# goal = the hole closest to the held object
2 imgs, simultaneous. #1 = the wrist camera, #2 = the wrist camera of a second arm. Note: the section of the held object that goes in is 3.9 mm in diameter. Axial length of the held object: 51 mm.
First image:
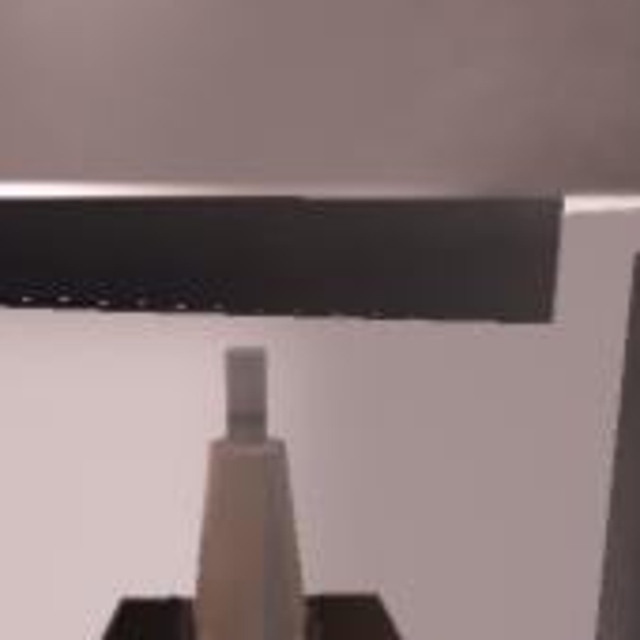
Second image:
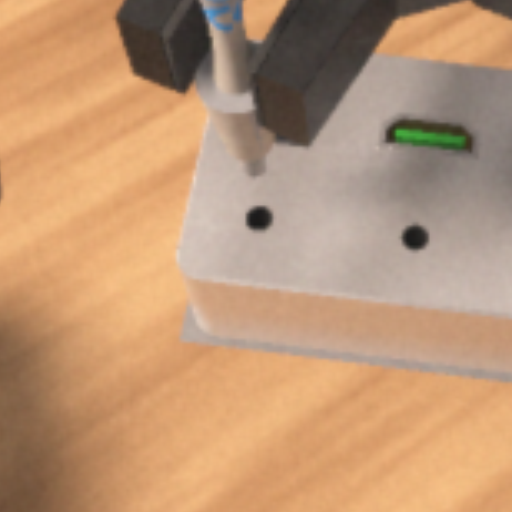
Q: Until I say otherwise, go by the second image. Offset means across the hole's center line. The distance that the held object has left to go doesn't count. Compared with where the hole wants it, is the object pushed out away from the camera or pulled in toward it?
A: Pushed out
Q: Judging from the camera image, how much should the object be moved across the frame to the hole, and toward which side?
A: 0.9 mm toward the left
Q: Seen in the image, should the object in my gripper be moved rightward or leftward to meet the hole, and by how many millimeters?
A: Leftward, 0.9 mm
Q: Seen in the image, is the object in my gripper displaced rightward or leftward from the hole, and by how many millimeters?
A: Rightward, 0.9 mm
